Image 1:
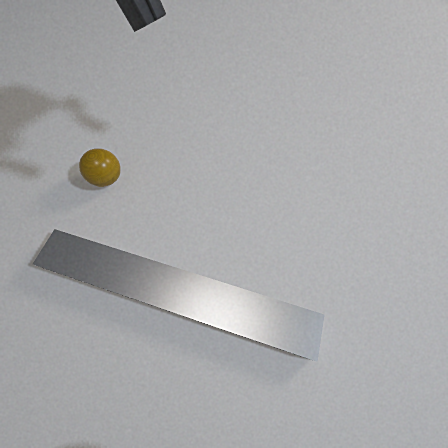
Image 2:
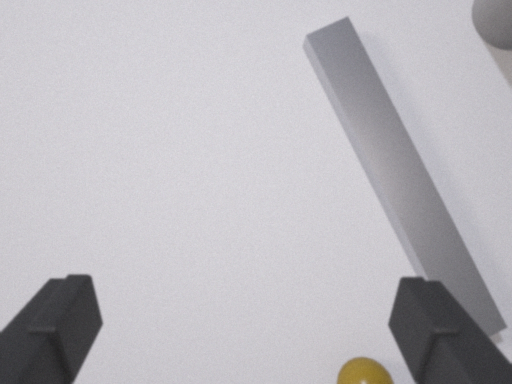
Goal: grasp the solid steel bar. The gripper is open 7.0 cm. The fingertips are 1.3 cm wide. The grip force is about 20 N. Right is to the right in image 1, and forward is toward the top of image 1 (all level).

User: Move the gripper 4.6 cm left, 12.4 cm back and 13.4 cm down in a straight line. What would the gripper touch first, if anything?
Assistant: Nothing
